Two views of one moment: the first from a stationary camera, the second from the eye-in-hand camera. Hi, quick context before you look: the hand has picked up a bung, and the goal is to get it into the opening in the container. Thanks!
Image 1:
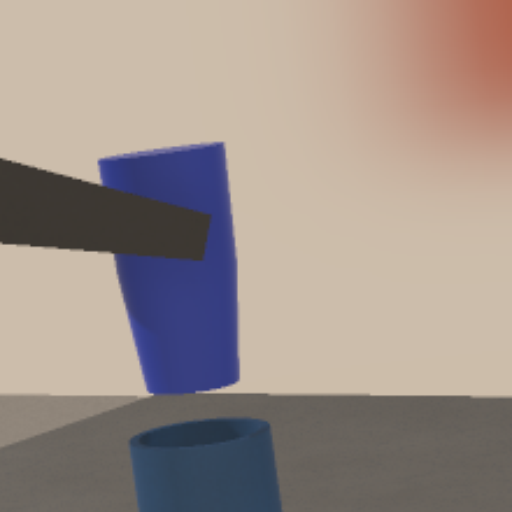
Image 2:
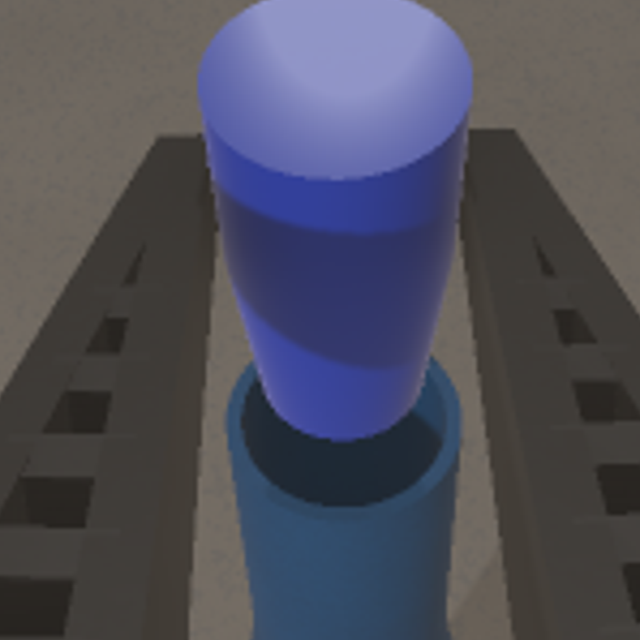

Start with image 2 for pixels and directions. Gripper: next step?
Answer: It's lined up and straight, so guide it straight in.
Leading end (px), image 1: (193, 385)
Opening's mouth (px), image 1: (199, 433)
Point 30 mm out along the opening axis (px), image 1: (171, 238)
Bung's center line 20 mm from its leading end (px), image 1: (175, 254)
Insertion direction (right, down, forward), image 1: [0.14, 0.99, 0.03]
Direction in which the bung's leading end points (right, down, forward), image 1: [0.14, 0.99, 0.03]
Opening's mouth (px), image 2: (343, 418)
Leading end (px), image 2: (342, 371)
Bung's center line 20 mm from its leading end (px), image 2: (338, 224)
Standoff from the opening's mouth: 7.4 mm
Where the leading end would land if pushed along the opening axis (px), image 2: (343, 417)
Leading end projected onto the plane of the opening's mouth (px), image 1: (199, 433)
